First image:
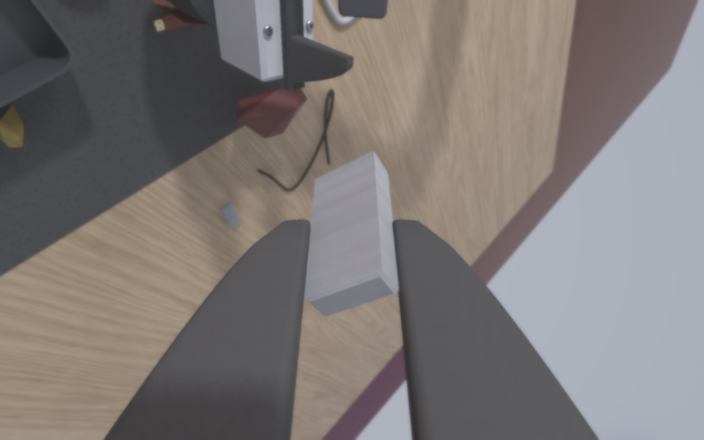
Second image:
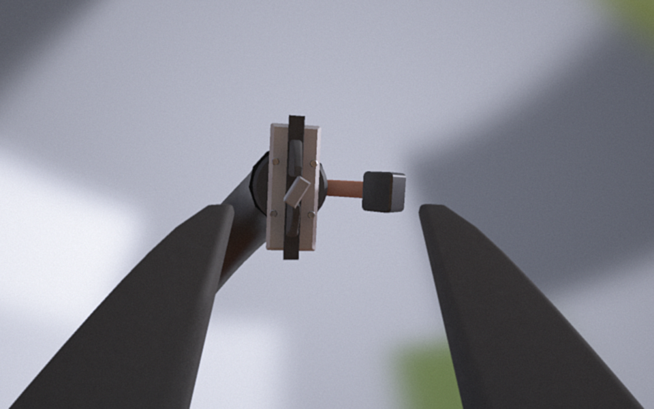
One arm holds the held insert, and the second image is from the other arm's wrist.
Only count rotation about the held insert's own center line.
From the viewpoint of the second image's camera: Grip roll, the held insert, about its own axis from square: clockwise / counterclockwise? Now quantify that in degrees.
clockwise, 30 degrees
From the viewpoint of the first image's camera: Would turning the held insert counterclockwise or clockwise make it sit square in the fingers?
clockwise
